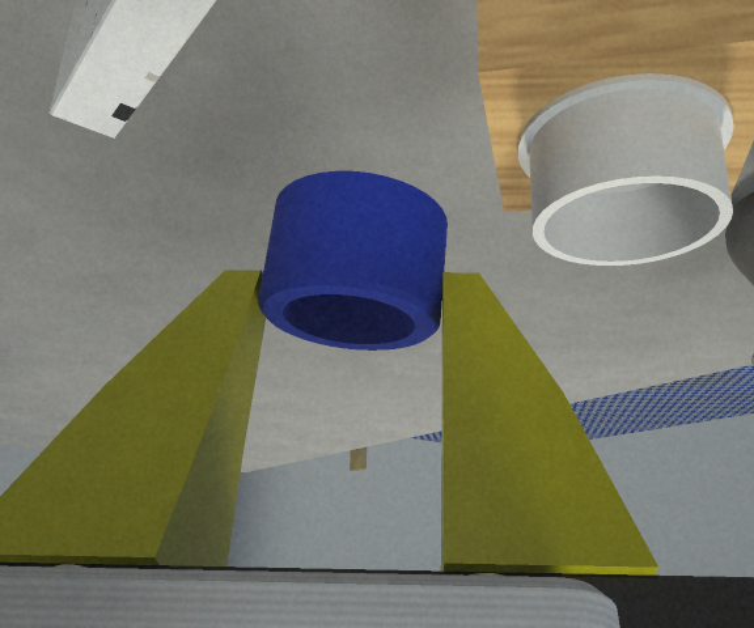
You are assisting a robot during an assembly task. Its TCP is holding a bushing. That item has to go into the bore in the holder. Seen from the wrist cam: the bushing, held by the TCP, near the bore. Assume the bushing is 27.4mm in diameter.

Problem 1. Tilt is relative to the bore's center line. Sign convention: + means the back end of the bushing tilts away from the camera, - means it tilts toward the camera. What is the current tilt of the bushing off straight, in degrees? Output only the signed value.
-2
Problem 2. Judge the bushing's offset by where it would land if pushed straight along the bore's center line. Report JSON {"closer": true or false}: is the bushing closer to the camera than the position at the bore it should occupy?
{"closer": true}
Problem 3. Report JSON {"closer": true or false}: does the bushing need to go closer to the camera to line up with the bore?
{"closer": false}
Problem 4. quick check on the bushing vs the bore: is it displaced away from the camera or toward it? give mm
toward the camera, 11.2 mm
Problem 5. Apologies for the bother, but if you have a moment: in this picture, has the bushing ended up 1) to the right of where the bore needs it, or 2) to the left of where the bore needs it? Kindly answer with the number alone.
2
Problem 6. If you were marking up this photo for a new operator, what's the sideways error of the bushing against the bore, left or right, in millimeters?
Left, 43.4 mm
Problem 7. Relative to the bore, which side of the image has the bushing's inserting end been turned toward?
Right
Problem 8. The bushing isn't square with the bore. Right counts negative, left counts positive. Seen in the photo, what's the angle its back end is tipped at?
3°
